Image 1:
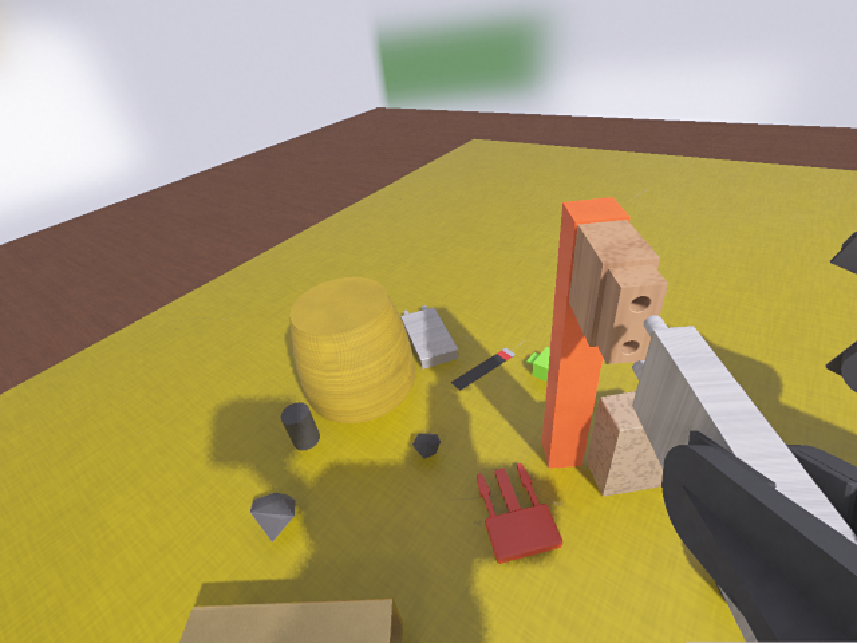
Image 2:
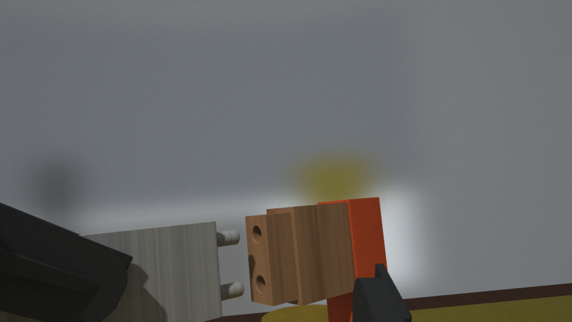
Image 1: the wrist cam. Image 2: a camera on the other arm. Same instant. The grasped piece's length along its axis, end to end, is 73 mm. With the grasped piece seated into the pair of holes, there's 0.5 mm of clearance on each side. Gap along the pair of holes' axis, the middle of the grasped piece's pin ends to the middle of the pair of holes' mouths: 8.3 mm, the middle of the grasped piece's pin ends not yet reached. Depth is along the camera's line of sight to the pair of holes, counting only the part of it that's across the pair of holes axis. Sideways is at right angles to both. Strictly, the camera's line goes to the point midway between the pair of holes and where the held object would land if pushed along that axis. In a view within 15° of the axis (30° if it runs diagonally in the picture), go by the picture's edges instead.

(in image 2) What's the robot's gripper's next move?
It's lined up and straight, so guide it straight in.

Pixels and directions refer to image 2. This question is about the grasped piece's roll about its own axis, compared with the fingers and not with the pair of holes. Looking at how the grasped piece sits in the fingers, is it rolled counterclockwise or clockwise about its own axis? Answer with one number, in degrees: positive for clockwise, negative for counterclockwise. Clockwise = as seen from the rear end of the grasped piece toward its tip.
-6.3
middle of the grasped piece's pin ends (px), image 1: [645, 343]
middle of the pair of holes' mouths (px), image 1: [634, 327]
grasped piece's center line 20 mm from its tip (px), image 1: [674, 392]
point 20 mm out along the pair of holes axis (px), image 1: [661, 370]
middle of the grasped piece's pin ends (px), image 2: [239, 262]
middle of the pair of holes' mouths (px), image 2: [258, 259]
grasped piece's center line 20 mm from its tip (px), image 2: [186, 272]
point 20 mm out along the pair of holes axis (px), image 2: [209, 267]
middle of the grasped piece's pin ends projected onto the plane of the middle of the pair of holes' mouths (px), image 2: [258, 259]
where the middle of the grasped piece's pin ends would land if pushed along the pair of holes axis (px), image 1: [635, 327]

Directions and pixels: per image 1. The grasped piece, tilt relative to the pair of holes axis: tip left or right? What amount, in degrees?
0.5° right
